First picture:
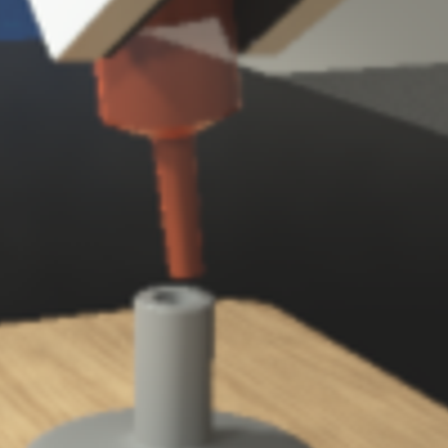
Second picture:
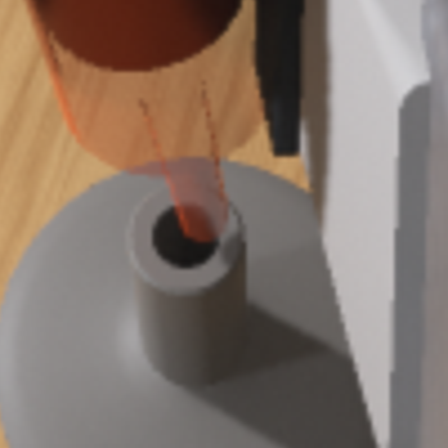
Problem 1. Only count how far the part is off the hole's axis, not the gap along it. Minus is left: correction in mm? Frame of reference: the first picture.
-1.5 mm
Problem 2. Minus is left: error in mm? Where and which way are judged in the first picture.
1.5 mm
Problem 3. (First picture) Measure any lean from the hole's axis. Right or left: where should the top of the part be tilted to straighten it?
right
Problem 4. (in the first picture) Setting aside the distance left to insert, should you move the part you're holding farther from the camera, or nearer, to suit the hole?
Nearer
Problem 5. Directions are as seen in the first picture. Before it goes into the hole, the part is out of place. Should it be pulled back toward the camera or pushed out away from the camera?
Pulled back
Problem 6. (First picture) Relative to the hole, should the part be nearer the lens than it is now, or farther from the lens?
Nearer
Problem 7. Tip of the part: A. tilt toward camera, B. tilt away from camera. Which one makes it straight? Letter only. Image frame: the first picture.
A
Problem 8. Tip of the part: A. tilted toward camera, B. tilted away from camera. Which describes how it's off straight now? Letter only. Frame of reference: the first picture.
B
